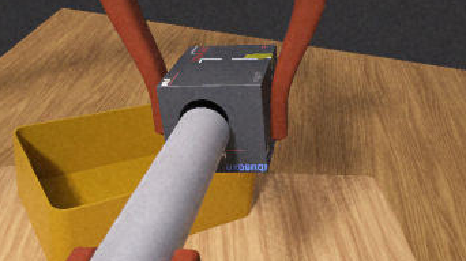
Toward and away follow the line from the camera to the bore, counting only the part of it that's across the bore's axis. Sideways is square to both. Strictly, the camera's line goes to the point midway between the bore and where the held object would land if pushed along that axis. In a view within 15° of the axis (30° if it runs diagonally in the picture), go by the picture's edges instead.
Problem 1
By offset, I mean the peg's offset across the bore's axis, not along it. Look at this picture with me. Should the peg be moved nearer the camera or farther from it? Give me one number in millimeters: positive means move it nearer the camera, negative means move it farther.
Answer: -0.9 mm

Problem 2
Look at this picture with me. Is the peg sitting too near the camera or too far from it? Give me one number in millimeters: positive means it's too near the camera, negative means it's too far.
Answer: +0.9 mm

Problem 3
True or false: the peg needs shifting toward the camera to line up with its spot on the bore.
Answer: False

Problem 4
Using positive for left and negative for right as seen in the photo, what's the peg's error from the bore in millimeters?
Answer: -1.5 mm

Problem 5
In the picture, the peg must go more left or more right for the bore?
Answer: More left

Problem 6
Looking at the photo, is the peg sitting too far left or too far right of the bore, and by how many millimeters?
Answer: Too far right, 1.5 mm
